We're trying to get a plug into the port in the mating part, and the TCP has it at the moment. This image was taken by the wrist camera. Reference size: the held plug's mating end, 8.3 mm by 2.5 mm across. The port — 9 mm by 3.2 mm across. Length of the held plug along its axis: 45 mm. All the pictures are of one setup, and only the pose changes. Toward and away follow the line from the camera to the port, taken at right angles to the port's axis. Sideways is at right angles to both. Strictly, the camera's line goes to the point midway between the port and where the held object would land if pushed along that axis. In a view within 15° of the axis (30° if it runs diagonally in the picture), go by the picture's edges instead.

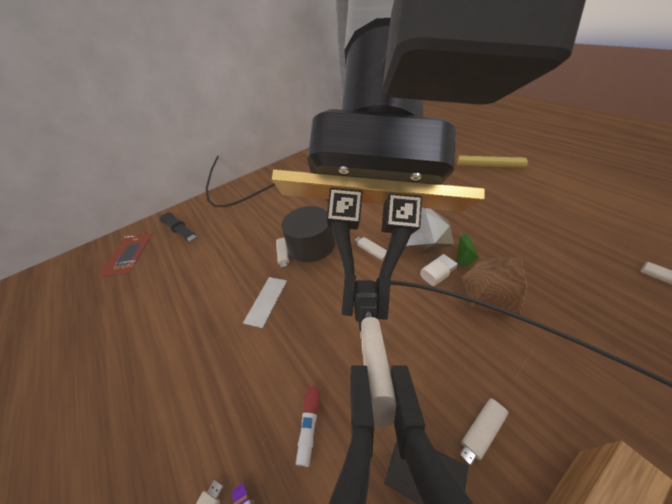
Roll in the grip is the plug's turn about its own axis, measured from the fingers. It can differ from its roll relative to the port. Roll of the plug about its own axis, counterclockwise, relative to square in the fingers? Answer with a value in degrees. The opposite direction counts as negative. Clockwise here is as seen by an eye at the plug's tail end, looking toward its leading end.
0
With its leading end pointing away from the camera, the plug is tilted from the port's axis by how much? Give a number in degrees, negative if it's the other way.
0
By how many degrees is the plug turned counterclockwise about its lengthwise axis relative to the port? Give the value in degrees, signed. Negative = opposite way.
0
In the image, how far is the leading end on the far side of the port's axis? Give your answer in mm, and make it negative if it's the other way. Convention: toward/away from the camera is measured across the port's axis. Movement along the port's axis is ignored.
0.0
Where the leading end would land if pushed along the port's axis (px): [368, 319]
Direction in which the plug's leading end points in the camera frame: [0.02, -0.37, 0.93]

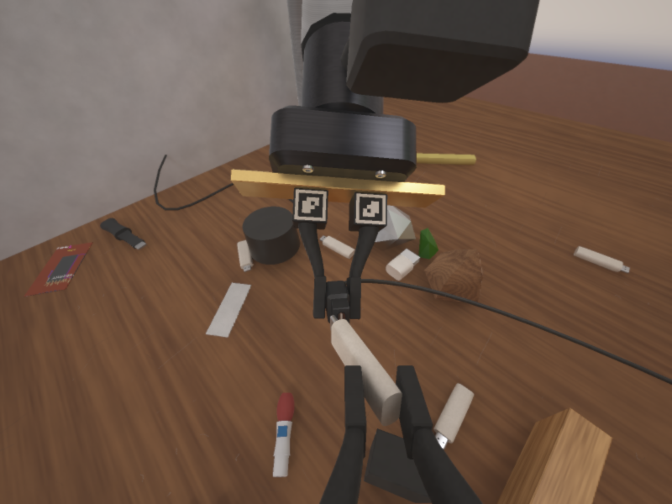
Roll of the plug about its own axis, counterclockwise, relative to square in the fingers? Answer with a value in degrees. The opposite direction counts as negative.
0
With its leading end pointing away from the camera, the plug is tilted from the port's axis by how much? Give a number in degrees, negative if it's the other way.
-4
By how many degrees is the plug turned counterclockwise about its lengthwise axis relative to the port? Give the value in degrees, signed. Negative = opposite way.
0
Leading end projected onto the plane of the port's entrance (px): [332, 321]
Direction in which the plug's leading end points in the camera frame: [-0.41, -0.36, 0.84]

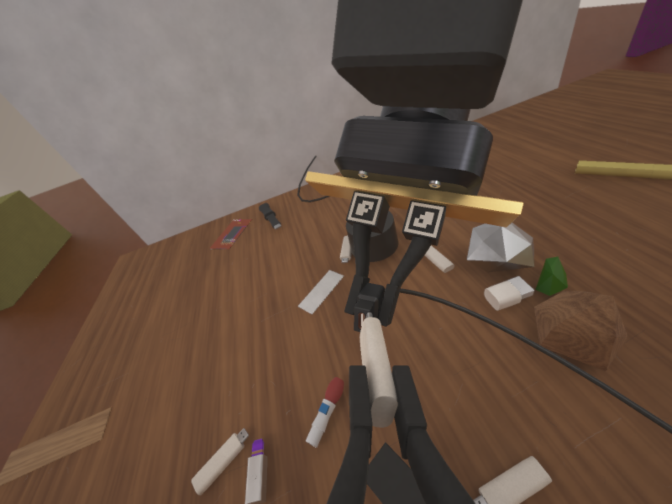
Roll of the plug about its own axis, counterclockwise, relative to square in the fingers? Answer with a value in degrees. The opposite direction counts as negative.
-9
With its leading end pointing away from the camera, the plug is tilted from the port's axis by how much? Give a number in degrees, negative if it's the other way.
+8
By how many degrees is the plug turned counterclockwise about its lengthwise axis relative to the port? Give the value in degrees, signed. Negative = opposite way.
-9
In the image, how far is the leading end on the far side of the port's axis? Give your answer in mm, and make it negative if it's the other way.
-3.5
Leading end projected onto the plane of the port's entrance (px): [368, 318]
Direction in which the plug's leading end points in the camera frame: [0.02, -0.37, 0.93]

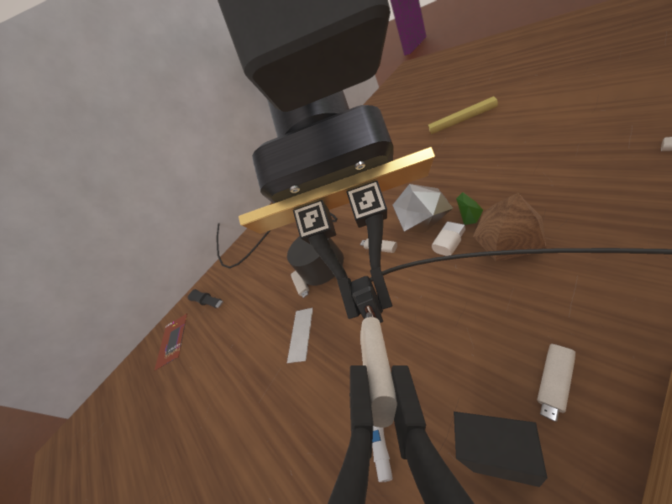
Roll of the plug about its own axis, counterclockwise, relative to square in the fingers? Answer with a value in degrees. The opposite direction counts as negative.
-5
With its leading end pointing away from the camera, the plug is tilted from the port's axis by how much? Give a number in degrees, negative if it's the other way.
-3
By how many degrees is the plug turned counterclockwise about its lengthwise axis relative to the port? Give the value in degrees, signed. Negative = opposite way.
-28
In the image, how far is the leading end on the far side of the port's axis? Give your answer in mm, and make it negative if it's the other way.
+2.2
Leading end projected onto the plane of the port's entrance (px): [367, 318]
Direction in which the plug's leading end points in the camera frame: [0.02, -0.37, 0.93]

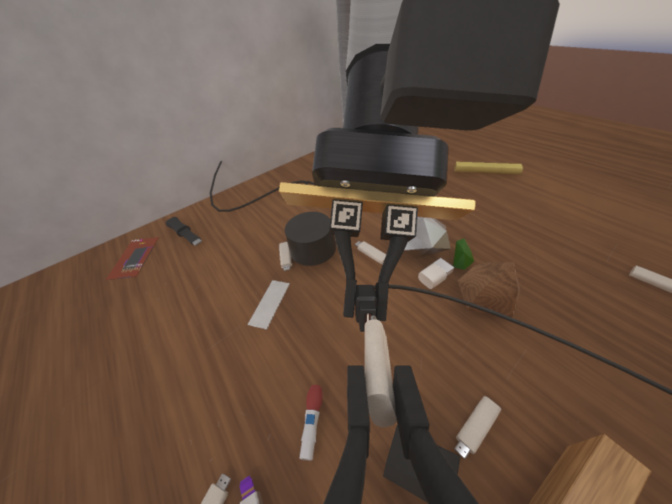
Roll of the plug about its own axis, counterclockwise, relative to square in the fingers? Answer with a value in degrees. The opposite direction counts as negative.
+18
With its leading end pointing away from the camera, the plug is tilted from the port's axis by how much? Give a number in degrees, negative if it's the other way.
+3
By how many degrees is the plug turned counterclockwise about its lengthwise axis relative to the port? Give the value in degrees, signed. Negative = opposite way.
+18
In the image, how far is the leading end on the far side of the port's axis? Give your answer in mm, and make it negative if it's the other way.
-5.2
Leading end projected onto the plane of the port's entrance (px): [372, 311]
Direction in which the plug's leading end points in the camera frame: [0.10, -0.33, 0.94]

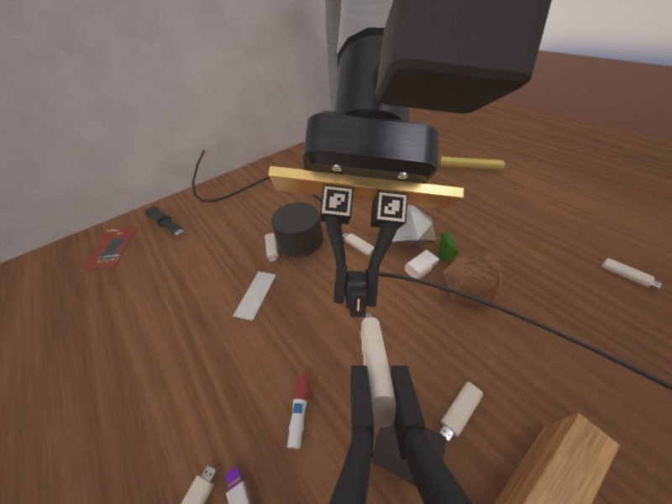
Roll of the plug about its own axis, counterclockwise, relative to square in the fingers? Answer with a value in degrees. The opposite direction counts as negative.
0
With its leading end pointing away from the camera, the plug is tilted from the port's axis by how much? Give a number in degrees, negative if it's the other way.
+1
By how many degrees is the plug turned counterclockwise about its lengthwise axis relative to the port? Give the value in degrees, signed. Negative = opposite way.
+2
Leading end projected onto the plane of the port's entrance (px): [364, 304]
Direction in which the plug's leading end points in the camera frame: [0.02, -0.37, 0.93]

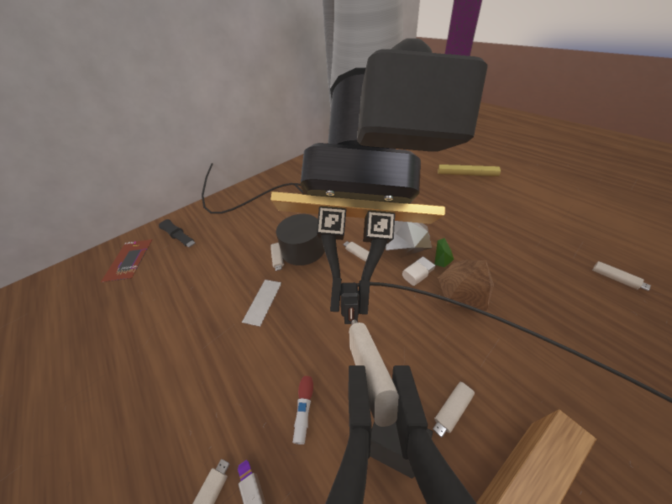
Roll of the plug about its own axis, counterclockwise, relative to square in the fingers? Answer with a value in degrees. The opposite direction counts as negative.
+1
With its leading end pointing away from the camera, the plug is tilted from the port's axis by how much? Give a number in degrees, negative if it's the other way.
+5
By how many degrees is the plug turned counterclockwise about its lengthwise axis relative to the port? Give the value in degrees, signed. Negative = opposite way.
0
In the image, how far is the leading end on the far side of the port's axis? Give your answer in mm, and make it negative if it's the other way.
-11.2
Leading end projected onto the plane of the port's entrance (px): [350, 297]
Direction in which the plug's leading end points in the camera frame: [-0.15, -0.26, 0.95]

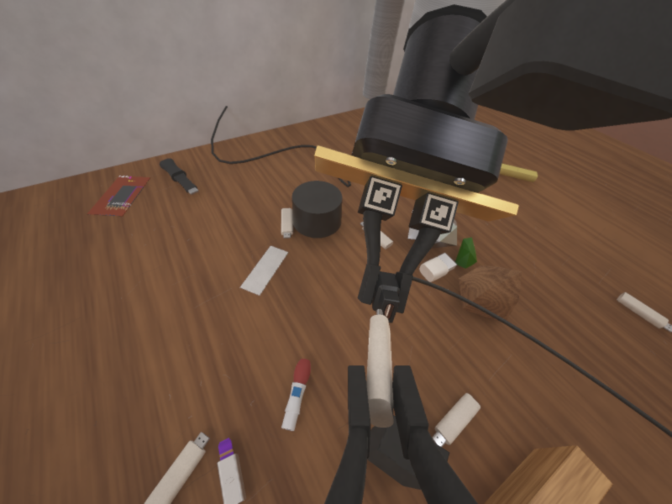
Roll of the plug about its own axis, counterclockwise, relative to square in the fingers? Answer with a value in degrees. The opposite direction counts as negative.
+12
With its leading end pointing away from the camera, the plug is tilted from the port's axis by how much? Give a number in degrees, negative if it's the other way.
+3
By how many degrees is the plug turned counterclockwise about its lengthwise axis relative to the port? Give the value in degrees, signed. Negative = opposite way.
+22
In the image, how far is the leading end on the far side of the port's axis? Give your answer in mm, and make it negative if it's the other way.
-3.2
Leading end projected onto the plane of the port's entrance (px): [378, 307]
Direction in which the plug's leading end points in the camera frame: [0.15, -0.43, 0.89]
